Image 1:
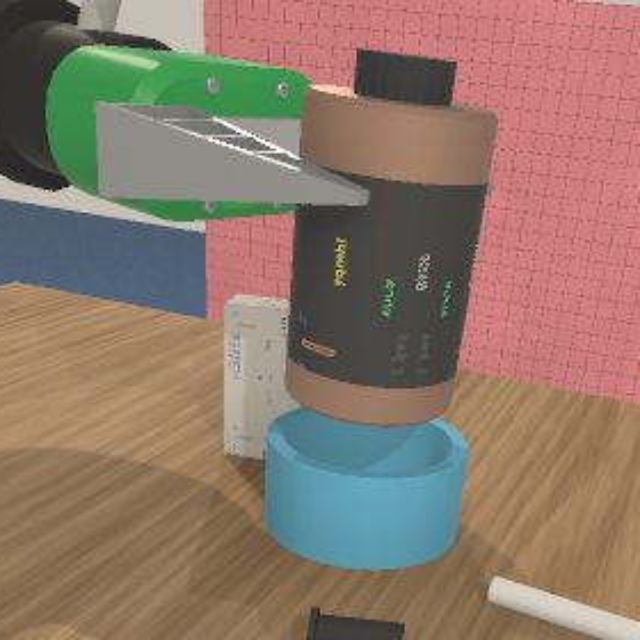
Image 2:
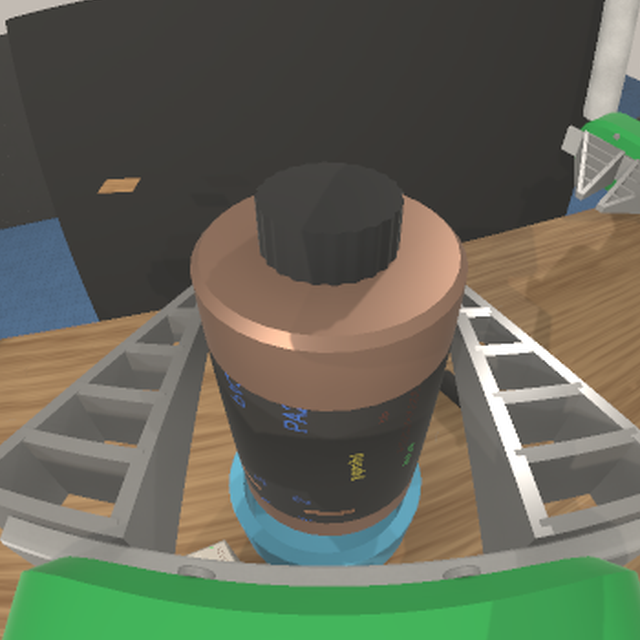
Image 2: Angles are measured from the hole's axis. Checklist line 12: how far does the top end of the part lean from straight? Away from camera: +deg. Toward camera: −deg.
2°
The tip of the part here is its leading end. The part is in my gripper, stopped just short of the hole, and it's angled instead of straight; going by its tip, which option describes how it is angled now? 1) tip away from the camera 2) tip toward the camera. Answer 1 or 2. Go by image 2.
2
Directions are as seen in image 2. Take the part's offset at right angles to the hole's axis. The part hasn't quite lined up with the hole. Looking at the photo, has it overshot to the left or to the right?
It has overshot to the right.
